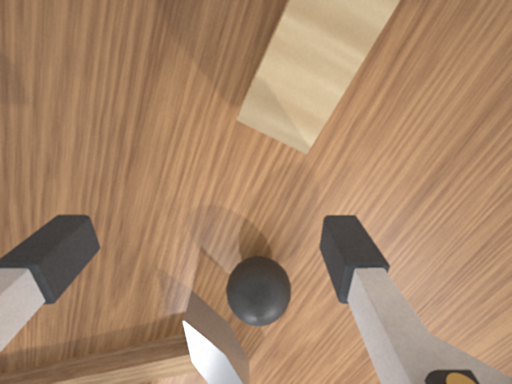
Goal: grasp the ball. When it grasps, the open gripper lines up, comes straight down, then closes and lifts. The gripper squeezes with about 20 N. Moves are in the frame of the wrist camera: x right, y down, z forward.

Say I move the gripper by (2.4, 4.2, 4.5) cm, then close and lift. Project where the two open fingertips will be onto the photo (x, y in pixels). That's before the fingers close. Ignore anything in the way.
(198, 301) and (345, 300)

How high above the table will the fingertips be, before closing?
1.8 cm

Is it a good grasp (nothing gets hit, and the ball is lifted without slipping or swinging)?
Yes

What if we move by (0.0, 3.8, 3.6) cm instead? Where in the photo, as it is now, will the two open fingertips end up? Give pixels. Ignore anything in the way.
(144, 300) and (301, 300)
